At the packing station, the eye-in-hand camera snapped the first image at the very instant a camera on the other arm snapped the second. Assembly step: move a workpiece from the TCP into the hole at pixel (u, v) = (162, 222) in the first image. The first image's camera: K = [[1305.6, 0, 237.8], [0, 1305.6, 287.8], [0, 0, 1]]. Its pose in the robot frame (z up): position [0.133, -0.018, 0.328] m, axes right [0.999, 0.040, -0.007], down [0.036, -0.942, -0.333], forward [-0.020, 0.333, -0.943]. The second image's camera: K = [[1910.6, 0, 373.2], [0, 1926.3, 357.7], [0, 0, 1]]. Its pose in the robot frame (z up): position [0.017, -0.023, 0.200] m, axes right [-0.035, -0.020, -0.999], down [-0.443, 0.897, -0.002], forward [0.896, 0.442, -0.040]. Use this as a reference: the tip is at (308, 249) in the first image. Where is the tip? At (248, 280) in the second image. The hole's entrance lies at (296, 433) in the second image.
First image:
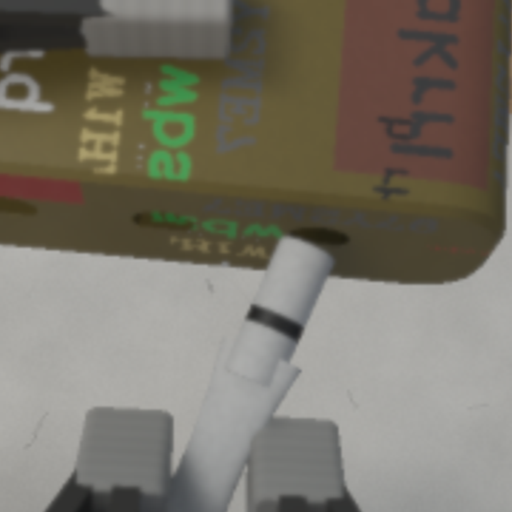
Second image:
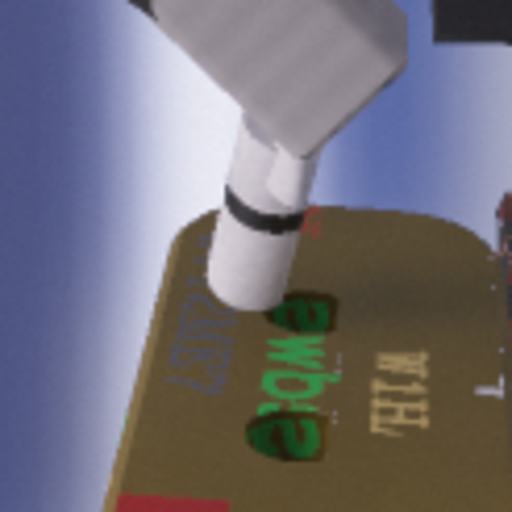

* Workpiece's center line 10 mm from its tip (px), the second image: (274, 174)
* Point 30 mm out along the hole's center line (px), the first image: (131, 508)
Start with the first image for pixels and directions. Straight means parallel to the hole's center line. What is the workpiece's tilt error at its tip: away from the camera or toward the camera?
The tip is off by 9° toward the camera.
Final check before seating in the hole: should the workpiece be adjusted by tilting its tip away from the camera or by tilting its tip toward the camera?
It should be adjusted by tilting its tip 9° away from the camera.
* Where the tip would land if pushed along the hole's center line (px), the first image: (310, 223)
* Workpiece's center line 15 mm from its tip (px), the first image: (248, 383)
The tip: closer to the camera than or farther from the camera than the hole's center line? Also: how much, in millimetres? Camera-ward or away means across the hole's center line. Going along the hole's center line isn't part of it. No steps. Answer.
4.1 mm closer
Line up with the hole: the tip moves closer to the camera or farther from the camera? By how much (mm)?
4.1 mm farther
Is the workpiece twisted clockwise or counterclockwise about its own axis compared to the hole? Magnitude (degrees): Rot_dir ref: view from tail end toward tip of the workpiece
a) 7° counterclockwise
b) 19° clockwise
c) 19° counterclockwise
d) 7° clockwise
c
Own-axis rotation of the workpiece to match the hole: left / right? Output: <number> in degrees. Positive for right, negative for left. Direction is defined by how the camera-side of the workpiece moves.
19
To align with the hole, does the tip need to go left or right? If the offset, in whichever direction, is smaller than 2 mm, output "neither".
Left
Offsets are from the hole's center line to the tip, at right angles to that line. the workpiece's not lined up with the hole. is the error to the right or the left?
to the right
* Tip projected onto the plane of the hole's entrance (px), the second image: (247, 315)
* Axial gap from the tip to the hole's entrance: 2.7 mm
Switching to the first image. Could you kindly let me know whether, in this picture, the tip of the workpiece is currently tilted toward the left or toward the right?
The tip is tilted toward the right.
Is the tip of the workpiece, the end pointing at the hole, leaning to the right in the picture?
Yes
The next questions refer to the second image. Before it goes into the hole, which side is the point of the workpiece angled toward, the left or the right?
It's angled toward the left.
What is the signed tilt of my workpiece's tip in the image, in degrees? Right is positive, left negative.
-8°
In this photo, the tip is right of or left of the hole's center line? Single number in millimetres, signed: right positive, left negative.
-3.6
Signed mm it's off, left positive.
3.6 mm
